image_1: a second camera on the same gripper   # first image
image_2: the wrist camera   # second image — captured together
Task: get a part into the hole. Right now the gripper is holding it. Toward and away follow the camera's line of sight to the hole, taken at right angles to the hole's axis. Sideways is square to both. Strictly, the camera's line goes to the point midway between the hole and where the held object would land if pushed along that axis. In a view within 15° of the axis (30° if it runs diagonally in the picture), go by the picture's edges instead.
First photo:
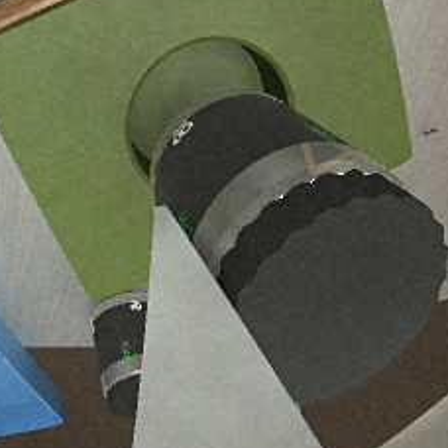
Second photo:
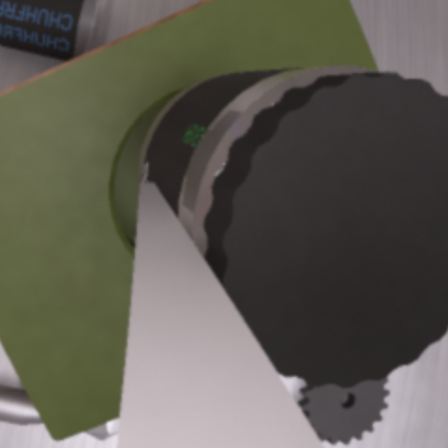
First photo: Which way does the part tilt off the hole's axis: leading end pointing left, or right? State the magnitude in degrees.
1.0 deg left
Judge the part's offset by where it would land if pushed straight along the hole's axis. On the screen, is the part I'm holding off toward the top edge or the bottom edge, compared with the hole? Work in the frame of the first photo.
bottom
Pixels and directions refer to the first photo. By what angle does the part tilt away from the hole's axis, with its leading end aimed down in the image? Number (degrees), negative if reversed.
1.9
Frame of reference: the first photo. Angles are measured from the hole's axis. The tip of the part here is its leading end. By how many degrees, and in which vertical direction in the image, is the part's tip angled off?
1.9° down
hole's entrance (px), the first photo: (214, 125)
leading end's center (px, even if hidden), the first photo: (230, 169)
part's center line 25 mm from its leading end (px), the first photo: (256, 200)
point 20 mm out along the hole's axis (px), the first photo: (229, 145)
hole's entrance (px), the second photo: (211, 187)
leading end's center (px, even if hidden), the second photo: (233, 171)
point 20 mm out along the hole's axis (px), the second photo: (231, 196)
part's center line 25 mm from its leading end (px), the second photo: (263, 185)
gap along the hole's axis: 22.6 mm
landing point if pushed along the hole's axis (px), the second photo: (211, 164)
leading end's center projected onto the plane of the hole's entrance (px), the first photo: (212, 145)
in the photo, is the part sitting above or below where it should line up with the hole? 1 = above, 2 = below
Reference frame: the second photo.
1
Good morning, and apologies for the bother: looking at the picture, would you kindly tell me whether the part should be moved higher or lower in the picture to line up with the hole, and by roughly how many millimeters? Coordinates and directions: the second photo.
Lower, by 7.0 mm
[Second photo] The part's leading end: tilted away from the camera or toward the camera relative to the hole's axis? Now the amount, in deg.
0.2 deg away
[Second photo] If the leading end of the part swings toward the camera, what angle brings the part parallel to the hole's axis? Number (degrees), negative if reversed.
0.2
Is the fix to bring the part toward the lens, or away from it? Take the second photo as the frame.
Away from the lens, 3.3 mm.
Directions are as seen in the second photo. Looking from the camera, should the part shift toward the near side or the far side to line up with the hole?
Far side
